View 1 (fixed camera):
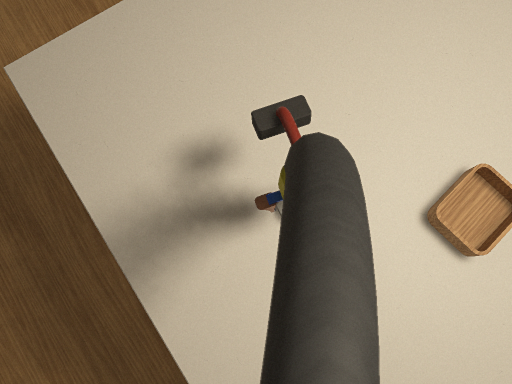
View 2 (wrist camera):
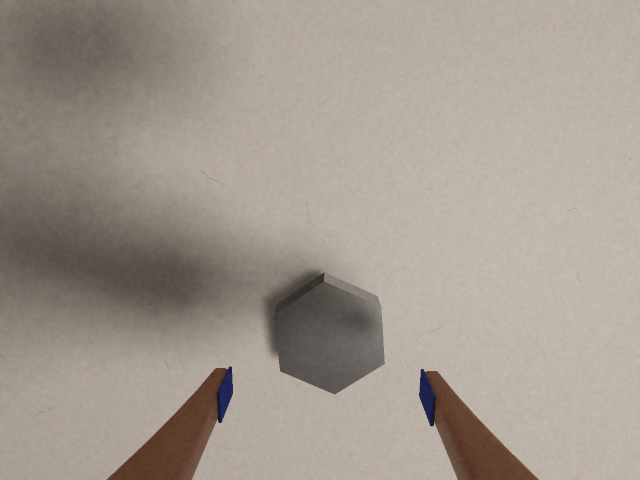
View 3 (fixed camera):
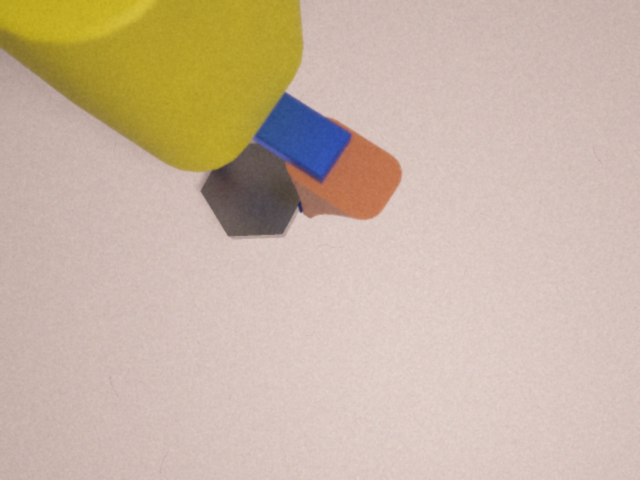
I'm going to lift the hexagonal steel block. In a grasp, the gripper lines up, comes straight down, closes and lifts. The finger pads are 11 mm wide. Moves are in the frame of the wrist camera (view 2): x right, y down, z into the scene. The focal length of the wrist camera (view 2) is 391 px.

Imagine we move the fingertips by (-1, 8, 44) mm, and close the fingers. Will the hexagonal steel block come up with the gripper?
Yes.

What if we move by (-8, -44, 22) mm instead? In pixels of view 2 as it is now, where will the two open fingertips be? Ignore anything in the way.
(223, 251) and (384, 252)
